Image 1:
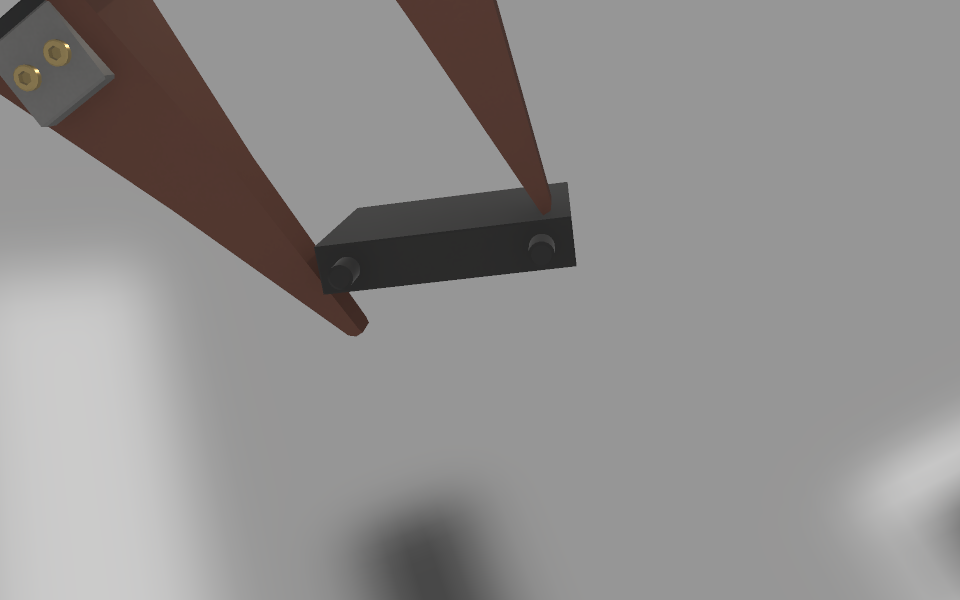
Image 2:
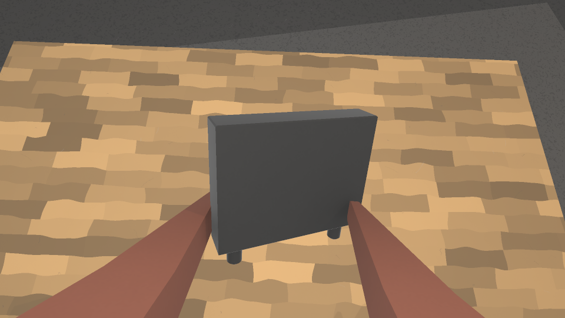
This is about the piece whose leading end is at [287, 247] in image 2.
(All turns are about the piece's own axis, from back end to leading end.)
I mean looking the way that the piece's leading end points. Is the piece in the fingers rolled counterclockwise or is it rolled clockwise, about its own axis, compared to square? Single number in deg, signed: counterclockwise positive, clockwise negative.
27
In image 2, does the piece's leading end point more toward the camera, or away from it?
Away
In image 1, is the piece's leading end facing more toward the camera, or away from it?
Toward
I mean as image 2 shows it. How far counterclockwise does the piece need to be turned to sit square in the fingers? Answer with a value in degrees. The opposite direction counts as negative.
-27
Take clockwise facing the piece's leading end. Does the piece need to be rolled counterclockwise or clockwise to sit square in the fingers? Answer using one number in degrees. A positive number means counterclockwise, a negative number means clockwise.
27
